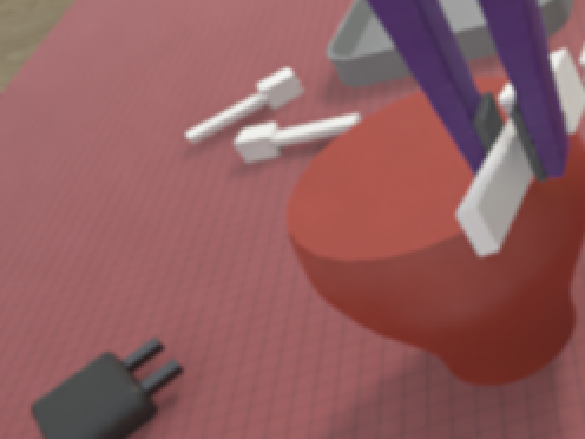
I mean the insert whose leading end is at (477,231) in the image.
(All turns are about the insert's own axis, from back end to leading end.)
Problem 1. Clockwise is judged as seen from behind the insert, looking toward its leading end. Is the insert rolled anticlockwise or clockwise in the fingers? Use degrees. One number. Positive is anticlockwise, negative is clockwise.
-9.1
